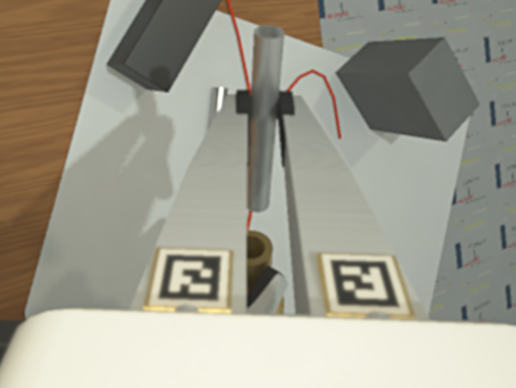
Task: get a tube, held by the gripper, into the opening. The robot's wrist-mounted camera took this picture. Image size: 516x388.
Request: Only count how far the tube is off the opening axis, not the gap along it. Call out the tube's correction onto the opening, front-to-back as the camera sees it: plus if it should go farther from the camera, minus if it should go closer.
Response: -3.4 mm
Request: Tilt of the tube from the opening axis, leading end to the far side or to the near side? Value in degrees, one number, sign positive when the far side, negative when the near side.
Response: -1
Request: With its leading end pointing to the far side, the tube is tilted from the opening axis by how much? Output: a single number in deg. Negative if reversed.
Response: -1
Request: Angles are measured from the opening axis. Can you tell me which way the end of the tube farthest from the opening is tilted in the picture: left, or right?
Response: Right
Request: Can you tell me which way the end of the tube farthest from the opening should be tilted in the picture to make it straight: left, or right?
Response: Left
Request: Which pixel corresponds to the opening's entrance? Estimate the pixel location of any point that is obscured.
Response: [250, 247]
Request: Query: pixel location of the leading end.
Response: [257, 203]
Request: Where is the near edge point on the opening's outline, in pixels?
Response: [250, 259]
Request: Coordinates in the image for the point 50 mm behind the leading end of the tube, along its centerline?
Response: [263, 108]
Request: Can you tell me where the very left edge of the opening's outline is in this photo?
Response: [236, 246]
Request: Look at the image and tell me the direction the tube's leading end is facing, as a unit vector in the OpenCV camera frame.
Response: [-0.03, 0.85, 0.52]
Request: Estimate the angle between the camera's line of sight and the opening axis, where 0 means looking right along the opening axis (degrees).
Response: 40 degrees
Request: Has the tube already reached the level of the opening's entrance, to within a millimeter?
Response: no
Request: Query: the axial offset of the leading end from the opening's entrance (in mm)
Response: 24.2 mm
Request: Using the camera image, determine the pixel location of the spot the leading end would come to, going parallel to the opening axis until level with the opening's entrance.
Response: [256, 241]
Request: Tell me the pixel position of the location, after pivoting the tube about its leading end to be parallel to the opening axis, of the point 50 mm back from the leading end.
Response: [259, 108]
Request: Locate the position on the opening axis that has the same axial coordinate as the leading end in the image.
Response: [251, 208]
